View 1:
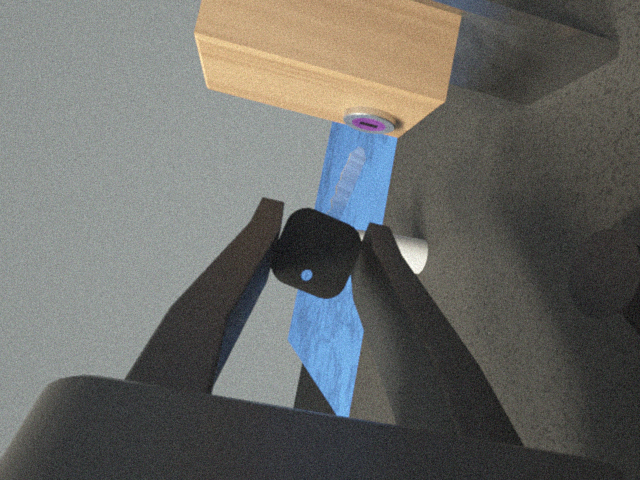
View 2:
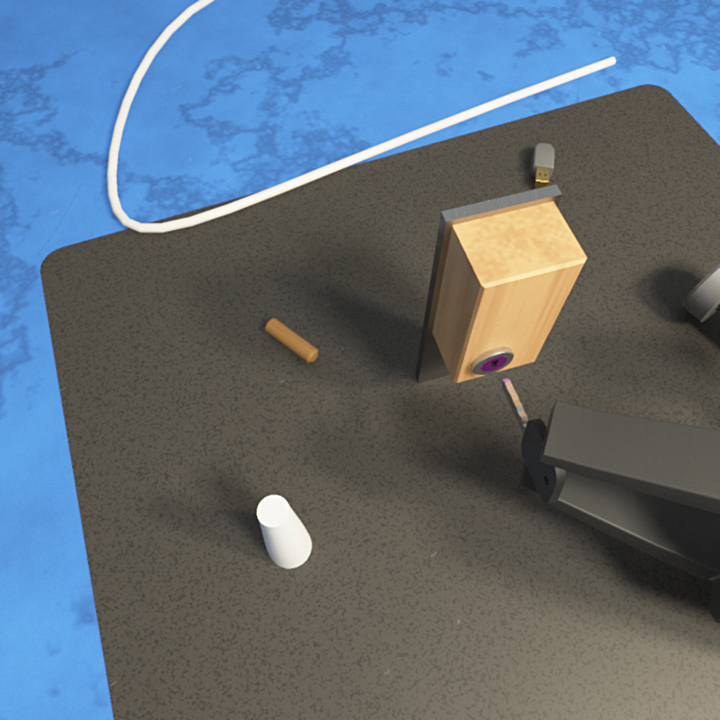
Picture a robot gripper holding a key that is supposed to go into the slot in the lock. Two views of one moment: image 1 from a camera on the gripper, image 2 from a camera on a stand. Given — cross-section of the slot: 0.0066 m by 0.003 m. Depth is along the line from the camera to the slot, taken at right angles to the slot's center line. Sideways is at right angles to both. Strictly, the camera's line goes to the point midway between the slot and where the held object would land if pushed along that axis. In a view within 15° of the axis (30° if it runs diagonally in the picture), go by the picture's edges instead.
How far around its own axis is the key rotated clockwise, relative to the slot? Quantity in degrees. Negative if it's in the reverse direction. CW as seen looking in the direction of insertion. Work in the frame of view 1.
0.0

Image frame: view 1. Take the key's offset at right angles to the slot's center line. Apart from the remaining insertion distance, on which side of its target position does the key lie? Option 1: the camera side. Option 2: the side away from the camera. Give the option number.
1

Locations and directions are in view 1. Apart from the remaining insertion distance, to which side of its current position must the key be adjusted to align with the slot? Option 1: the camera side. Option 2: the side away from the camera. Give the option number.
2

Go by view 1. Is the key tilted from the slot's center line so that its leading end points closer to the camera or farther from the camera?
closer

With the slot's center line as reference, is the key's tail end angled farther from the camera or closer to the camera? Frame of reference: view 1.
farther

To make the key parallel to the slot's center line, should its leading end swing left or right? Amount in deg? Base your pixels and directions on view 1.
11.3° left

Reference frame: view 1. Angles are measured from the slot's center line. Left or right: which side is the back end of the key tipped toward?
Left
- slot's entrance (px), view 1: [368, 124]
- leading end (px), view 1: [360, 148]
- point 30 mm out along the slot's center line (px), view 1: [351, 208]
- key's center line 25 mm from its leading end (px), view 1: [332, 214]
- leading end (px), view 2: [504, 380]
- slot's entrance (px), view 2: [493, 364]
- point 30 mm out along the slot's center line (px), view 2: [522, 426]
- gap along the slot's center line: 9.0 mm
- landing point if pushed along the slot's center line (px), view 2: [496, 362]
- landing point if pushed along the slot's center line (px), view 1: [365, 123]

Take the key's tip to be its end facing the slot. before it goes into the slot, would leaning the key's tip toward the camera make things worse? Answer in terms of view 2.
no

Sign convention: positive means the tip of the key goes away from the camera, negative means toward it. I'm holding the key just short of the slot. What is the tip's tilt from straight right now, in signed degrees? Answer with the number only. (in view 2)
11.4
